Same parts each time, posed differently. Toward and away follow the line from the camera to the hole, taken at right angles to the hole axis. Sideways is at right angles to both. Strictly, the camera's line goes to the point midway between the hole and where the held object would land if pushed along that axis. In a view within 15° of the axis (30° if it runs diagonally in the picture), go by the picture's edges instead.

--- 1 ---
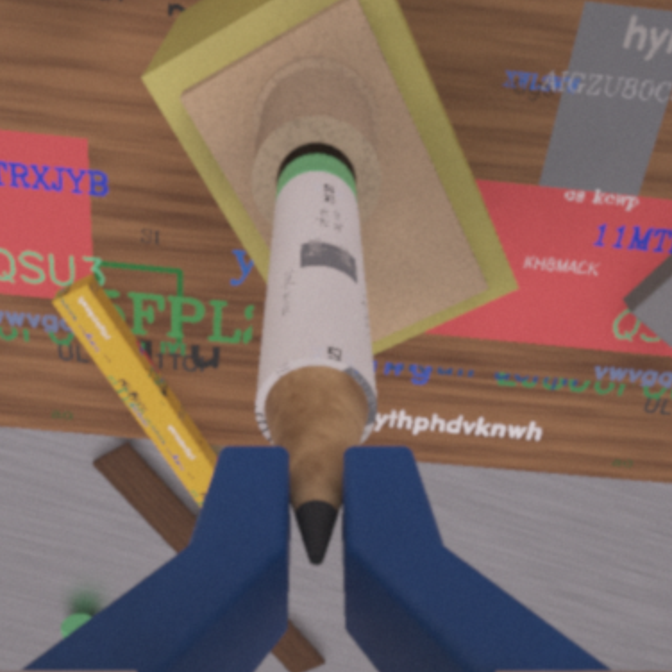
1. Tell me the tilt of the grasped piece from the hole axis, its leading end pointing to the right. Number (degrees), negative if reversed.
0

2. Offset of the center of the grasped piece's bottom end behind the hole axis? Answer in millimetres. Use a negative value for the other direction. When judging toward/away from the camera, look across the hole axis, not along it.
0.0

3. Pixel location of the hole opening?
(316, 182)

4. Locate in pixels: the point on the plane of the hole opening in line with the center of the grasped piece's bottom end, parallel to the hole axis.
(316, 182)

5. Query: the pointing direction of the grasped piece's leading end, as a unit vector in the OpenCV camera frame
[0.00, -0.60, 0.80]

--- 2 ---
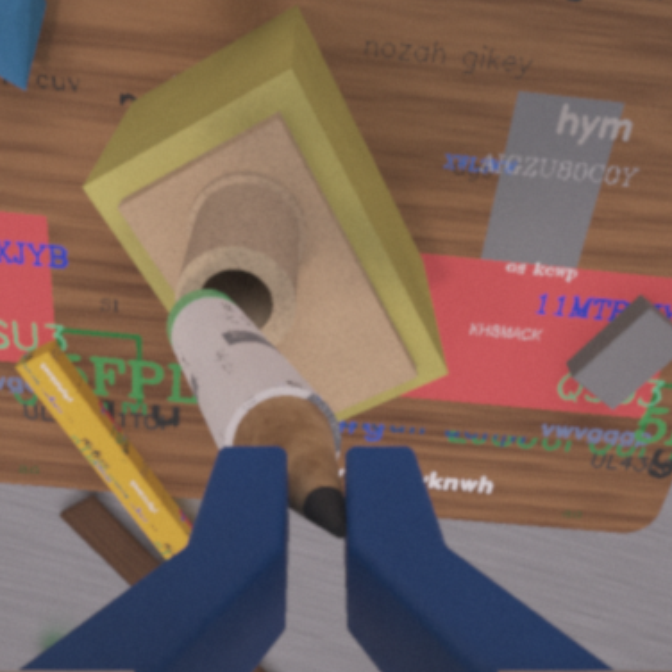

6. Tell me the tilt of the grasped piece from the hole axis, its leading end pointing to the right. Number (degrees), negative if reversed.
-10

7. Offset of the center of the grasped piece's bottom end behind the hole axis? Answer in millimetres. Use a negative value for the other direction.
1.9

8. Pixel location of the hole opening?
(235, 303)

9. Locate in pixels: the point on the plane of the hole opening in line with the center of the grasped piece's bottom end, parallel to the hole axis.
(208, 305)

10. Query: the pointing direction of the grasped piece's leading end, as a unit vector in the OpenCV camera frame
[-0.24, -0.34, 0.91]

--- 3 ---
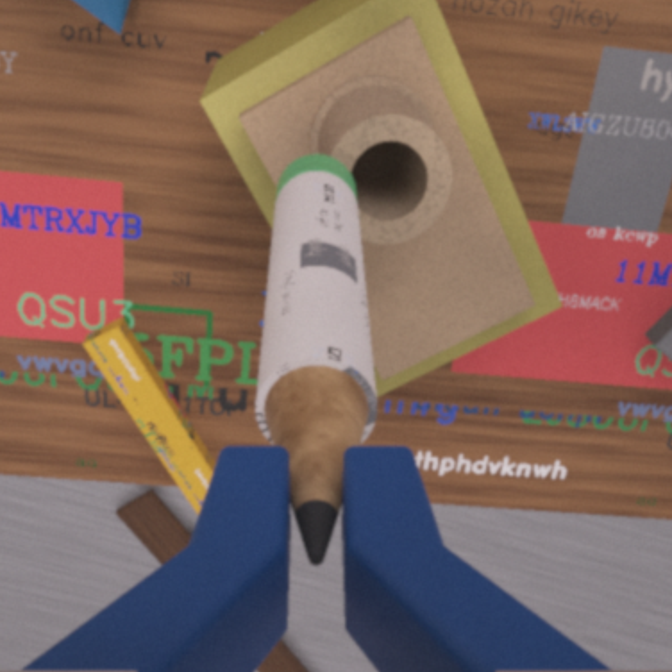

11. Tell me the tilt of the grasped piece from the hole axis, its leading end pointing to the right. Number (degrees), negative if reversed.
2

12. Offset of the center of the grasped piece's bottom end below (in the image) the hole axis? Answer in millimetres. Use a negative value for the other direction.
-0.2

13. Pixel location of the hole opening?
(388, 181)

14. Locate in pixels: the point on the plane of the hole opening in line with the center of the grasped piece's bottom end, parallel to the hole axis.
(314, 181)

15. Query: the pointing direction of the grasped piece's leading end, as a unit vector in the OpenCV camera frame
[0.00, -0.60, 0.80]

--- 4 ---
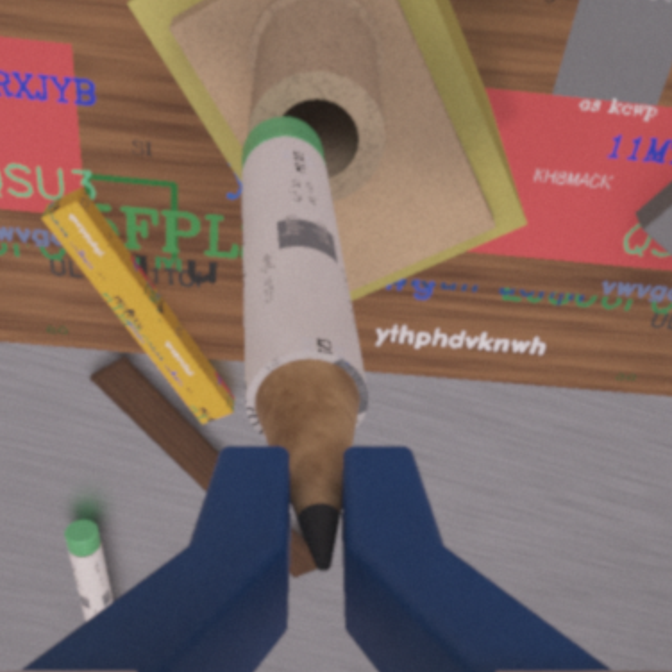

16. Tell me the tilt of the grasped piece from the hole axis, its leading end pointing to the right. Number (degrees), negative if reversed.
-4

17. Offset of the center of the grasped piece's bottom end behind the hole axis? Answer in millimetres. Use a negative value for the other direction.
3.1

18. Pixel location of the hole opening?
(316, 140)

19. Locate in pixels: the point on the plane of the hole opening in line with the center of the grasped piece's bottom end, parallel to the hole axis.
(282, 153)

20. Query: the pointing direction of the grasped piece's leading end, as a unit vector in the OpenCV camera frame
[-0.07, -0.65, 0.75]

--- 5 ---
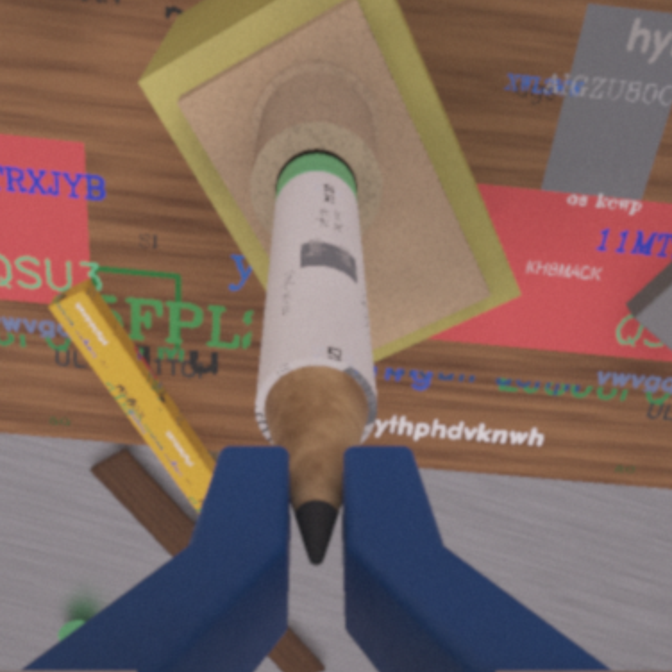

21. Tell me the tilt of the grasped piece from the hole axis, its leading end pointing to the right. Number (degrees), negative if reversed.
0

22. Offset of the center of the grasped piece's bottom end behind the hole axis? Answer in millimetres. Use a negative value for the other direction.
0.1

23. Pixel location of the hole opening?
(316, 190)

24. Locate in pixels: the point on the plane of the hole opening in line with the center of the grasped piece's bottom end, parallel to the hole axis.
(316, 190)

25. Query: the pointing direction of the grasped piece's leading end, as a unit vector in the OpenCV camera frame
[0.00, -0.60, 0.80]

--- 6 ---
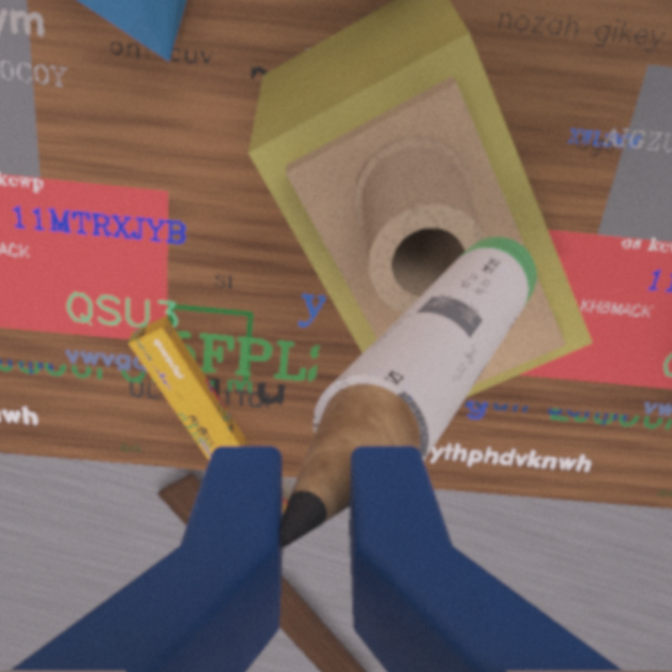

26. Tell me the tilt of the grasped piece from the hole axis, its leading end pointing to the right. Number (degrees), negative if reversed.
17

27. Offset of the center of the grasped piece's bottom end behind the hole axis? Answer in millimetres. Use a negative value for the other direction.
-0.8

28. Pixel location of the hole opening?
(428, 263)

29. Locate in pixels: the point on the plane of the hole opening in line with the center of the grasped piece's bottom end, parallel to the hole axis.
(485, 240)

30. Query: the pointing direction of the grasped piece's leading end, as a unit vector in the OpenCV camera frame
[0.37, -0.43, 0.82]

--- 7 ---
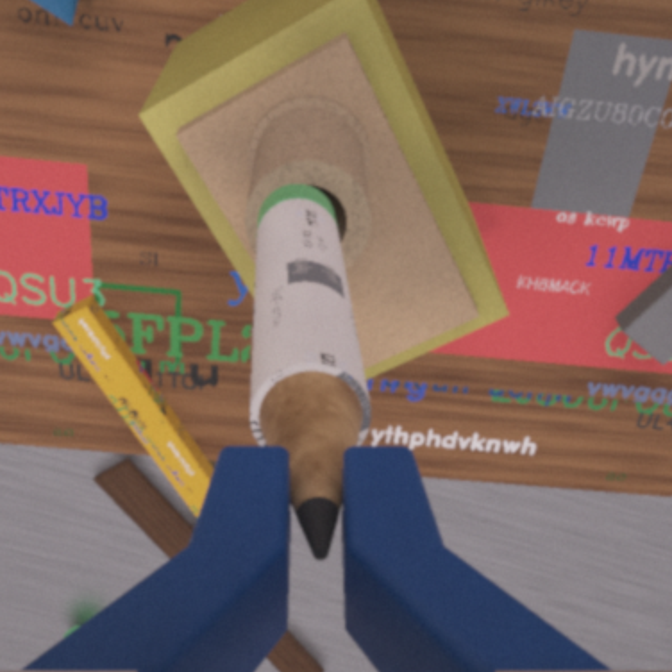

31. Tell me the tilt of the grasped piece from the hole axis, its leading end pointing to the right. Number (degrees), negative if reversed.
-2

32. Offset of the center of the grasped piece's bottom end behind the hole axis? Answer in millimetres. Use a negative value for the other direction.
-3.0

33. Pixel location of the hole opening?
(308, 223)

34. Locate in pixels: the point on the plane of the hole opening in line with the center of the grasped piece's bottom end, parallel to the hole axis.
(296, 210)

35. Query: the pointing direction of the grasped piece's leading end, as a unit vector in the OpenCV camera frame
[-0.04, -0.55, 0.84]

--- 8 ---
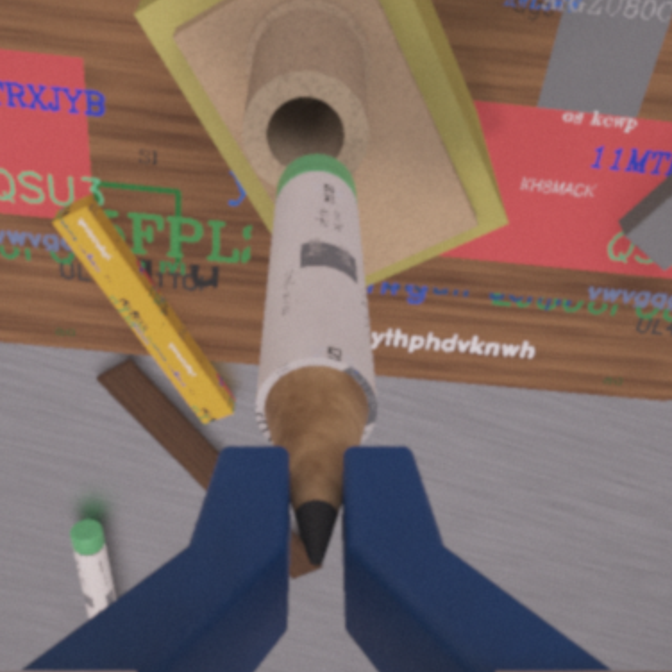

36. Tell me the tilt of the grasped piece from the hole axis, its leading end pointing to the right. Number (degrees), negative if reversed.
0

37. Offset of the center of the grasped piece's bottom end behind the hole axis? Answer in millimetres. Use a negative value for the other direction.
4.5

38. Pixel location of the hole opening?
(305, 135)

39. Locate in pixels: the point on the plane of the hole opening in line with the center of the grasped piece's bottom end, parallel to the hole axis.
(317, 155)

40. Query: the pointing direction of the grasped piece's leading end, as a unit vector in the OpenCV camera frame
[0.00, -0.60, 0.80]
